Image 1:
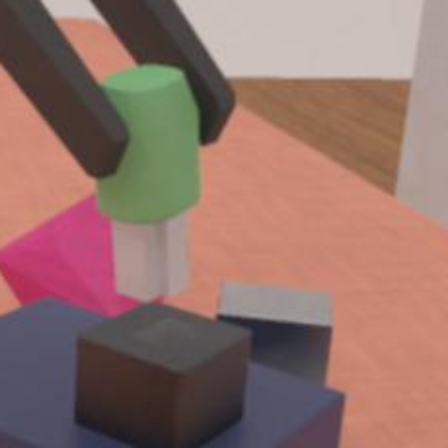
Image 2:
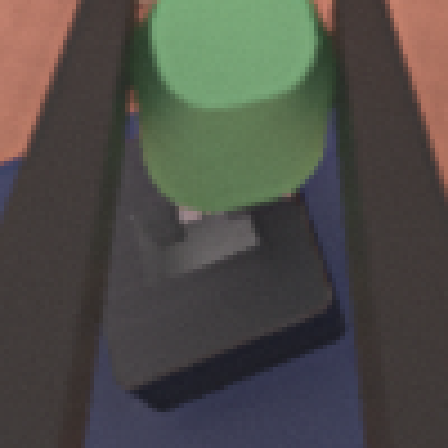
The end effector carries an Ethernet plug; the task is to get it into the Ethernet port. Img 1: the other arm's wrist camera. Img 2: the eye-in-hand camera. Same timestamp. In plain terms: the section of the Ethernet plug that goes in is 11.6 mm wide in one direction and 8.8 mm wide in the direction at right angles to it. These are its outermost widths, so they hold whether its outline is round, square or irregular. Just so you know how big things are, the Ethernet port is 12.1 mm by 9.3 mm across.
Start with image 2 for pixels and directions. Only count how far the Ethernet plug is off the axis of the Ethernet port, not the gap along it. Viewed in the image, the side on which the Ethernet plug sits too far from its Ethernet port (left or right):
Right
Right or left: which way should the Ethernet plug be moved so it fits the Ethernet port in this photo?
left
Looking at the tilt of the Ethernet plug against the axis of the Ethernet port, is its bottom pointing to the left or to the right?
Left
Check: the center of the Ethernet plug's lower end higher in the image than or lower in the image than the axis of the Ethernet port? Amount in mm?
Higher, 2.6 mm
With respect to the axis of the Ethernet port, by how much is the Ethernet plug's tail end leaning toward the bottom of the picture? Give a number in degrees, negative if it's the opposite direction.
-1.6
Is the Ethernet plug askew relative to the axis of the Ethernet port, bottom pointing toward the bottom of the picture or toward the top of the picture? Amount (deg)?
Down, 1.6°
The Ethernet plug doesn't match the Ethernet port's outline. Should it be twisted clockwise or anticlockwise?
anticlockwise
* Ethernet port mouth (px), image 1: (165, 332)
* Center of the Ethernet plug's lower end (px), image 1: (153, 285)
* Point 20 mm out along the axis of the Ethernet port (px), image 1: (174, 224)
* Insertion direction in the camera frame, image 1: [-0.06, 0.93, 0.35]
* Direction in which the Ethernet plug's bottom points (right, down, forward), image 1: [0.06, 0.88, 0.46]
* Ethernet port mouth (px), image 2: (194, 230)
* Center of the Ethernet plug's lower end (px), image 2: (230, 173)
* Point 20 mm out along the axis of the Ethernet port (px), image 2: (156, 179)
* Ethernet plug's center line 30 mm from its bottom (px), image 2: (232, 62)
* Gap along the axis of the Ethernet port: 10.7 mm
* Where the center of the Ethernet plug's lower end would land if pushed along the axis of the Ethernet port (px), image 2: (246, 201)
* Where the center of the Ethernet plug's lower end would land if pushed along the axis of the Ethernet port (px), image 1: (149, 343)
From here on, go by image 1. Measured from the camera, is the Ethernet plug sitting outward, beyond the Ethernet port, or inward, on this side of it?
Inward
